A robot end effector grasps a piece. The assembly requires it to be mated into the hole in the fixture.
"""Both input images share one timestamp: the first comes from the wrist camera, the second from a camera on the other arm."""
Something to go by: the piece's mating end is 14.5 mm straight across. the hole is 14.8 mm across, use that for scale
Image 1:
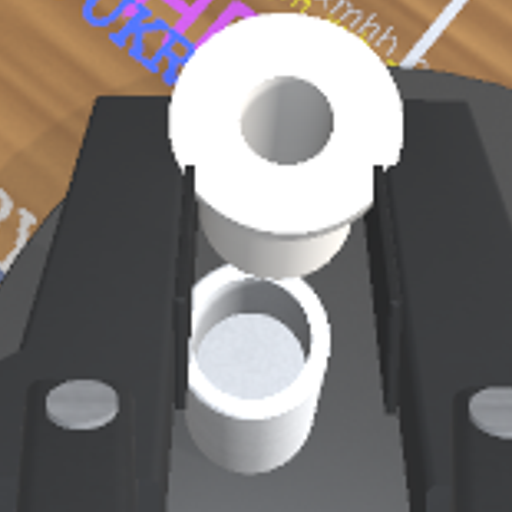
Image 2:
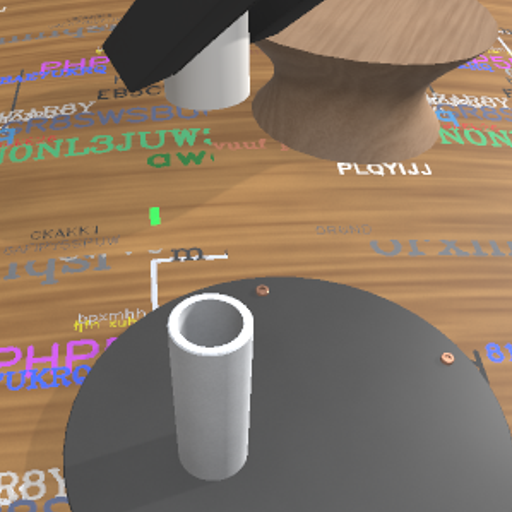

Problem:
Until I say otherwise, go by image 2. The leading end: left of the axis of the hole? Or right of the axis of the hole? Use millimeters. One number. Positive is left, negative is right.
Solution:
0
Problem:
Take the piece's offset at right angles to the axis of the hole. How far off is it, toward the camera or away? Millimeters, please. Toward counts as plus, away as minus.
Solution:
-3 mm
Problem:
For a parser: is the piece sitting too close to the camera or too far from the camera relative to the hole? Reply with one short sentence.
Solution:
It is too far from the camera.
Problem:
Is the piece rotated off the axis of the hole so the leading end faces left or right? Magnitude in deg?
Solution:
right, 2°
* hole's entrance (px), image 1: (251, 338)
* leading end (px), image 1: (275, 204)
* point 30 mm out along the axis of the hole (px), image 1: (252, 284)
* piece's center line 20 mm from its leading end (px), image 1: (285, 128)
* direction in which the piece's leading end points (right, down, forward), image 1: [-0.01, 0.48, 0.88]
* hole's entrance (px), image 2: (210, 322)
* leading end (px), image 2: (207, 91)
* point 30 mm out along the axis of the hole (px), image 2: (208, 217)
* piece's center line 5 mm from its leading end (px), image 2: (206, 66)
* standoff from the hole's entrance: 57 mm
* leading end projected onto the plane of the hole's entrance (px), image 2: (211, 314)
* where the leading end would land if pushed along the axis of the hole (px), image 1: (267, 324)
